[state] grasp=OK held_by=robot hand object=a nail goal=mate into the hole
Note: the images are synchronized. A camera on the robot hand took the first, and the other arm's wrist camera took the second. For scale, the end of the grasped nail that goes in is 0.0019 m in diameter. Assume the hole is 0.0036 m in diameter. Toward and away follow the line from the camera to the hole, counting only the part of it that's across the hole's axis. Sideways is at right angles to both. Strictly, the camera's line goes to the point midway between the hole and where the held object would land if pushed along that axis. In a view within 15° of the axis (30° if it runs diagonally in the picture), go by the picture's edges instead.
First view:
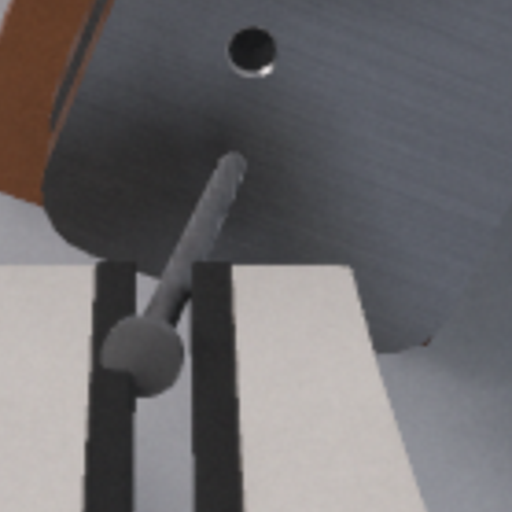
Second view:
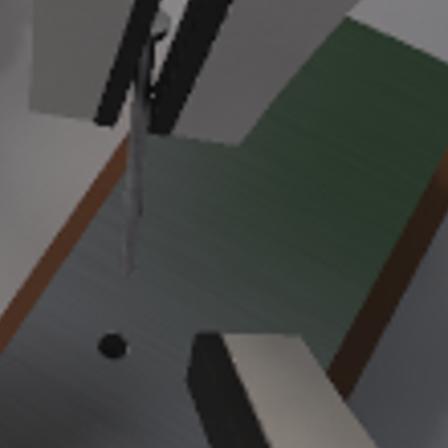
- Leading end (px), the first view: (238, 155)
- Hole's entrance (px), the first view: (252, 51)
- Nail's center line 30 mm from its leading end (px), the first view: (166, 307)
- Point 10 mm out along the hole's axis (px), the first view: (258, 102)
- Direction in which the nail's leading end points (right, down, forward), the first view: [0.16, -0.32, 0.93]
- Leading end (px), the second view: (127, 280)
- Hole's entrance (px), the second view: (113, 345)
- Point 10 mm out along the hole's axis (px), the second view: (129, 307)
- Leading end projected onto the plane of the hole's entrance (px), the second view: (99, 348)
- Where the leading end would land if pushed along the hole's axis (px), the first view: (230, 61)

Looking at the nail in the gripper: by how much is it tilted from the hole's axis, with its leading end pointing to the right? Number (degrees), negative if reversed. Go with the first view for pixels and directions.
8.6

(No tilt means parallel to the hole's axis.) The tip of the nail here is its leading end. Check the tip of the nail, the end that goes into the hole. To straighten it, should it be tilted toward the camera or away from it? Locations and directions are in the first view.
Toward the camera

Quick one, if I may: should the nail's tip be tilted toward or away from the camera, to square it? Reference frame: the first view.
Toward

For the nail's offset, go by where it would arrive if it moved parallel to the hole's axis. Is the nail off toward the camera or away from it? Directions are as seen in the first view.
away

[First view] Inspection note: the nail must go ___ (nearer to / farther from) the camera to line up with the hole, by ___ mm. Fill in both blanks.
Nearer to, 0.6 mm

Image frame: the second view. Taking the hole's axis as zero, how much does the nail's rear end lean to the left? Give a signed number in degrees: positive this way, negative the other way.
11.1

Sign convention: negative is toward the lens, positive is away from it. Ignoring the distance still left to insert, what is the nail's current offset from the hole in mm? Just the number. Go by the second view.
-1.2

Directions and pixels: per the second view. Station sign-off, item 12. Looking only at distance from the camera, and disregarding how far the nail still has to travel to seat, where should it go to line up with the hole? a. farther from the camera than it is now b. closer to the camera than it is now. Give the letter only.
a
